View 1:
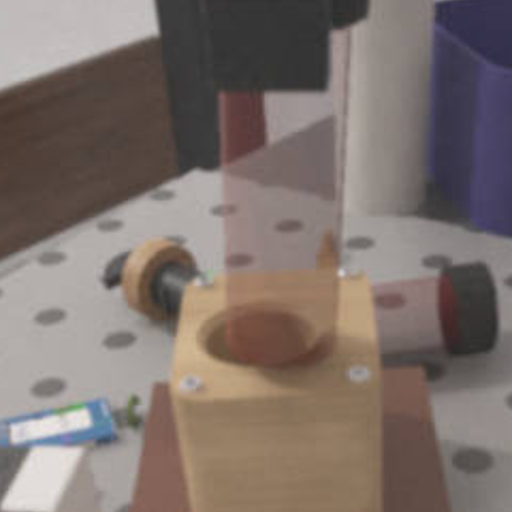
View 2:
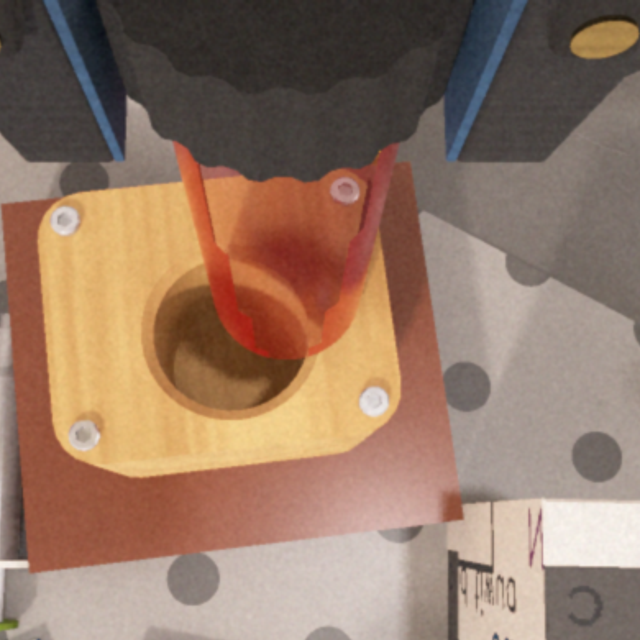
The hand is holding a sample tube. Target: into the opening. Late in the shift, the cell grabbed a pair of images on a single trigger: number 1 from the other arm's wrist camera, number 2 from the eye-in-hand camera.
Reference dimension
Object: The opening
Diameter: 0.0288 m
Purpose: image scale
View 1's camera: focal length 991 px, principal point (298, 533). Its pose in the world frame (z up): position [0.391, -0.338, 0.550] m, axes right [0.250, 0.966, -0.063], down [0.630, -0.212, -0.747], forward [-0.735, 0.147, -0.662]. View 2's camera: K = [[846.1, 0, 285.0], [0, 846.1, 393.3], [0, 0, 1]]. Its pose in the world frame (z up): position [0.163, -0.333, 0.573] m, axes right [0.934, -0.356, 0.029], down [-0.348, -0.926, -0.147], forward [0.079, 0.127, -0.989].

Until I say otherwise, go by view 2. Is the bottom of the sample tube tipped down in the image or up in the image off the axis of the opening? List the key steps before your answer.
Bottom at (287, 290)
50 mm back along its center line: (286, 150)
If it were straight, that would be at (299, 180)
The difference has a component of 30.5 px up in the image
At about 7.73 px/mm, that's 30.5 / 7.73 = 3.9 mm
Its rear end leans asin(3.9 / 50) = 4° that way, so its bottom points down in the image
Answer: down
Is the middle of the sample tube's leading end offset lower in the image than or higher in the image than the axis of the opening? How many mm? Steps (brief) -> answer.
Bottom at (287, 290), opening at (231, 331)
Gap along the axis ≈ 2.6 mm
Pushed straight in, it lands at (286, 294)
Its miss has a component of 37.4 px up in the image
Scale that way ≈ 5.33 px/mm
Offset = 37.4 / 5.33 = 7.0 mm
Answer: higher, 7.0 mm
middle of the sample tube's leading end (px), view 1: (281, 344)
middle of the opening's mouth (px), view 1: (260, 332)
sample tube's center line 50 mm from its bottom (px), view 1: (283, 135)
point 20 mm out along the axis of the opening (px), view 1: (253, 259)
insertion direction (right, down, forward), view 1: [0.06, 0.75, 0.66]
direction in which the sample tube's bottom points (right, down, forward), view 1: [-0.02, 0.76, 0.65]
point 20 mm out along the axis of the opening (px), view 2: (226, 303)
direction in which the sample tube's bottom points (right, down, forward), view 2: [0.00, 0.22, 0.97]
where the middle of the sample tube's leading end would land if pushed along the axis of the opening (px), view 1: (282, 353)
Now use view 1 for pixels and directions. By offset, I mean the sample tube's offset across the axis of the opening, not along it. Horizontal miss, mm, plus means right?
5.1 mm
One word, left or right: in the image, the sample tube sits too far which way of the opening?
right
